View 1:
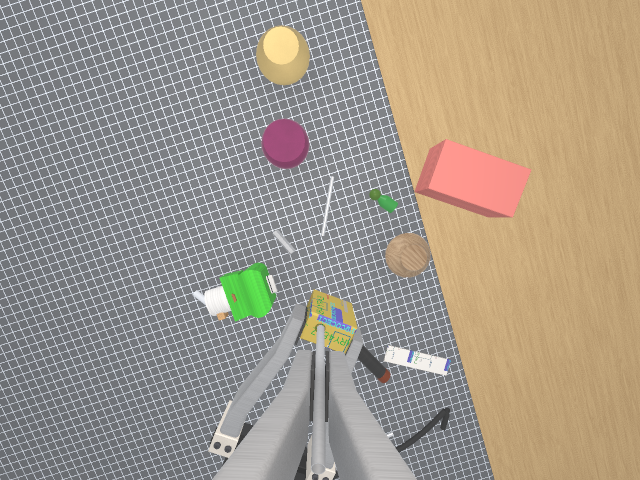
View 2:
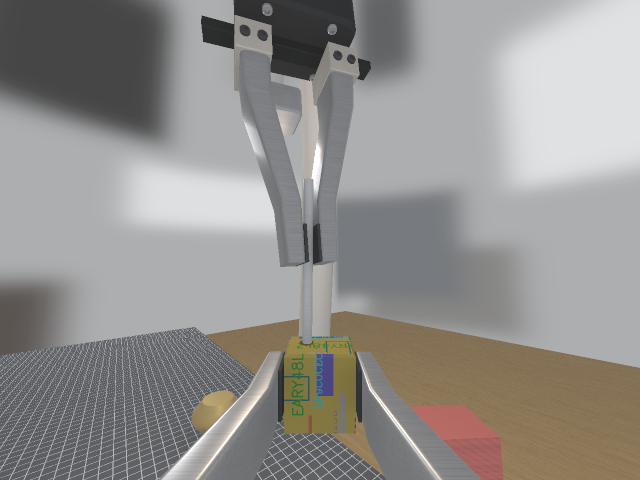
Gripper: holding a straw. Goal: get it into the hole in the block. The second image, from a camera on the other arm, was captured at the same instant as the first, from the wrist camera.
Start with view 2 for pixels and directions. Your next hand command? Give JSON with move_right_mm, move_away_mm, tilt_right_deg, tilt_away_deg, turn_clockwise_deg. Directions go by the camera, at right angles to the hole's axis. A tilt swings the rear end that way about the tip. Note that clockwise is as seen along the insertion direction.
{"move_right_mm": -0.3, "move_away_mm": -0.2, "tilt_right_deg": -1, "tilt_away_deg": 0, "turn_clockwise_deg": 0}
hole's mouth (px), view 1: (320, 328)
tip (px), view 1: (320, 328)
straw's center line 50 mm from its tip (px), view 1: (319, 395)
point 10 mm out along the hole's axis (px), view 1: (319, 337)
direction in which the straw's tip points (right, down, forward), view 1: [0.01, -0.22, 0.97]
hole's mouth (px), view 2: (306, 342)
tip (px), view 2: (307, 341)
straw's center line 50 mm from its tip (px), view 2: (308, 238)
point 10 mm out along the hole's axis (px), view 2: (306, 322)
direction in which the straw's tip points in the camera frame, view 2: [-0.01, 1.00, 0.03]
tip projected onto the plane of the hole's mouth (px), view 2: (307, 342)
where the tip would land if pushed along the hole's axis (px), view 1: (320, 328)
